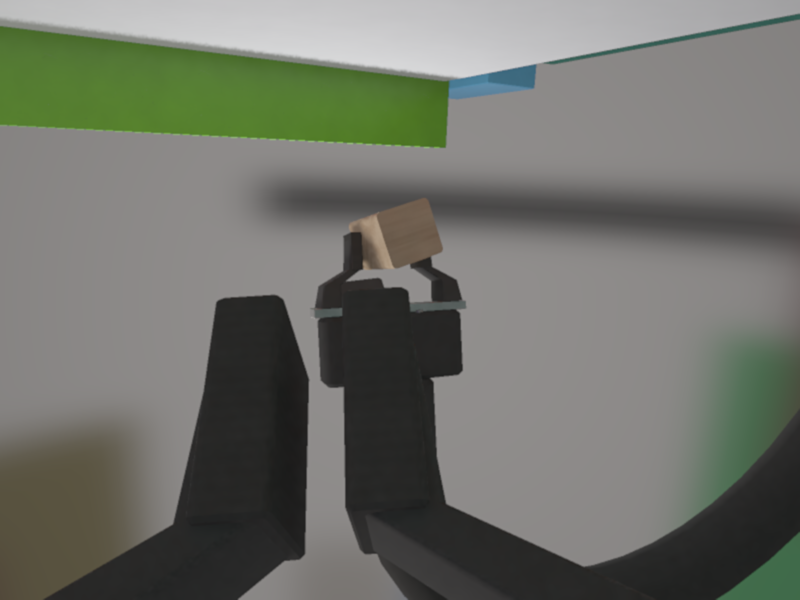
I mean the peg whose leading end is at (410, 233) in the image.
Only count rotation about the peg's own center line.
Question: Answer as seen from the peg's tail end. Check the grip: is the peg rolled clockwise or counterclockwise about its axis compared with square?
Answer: clockwise

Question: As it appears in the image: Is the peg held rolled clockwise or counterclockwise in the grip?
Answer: counterclockwise
